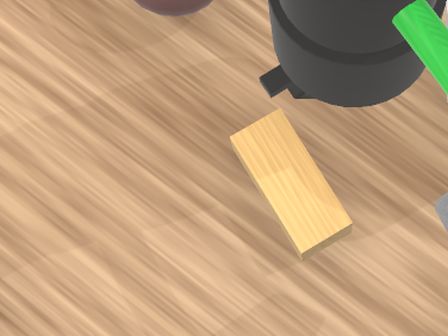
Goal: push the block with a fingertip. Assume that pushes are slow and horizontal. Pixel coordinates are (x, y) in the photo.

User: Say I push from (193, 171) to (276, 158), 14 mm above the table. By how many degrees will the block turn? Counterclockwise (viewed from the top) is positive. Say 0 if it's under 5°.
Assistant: -35
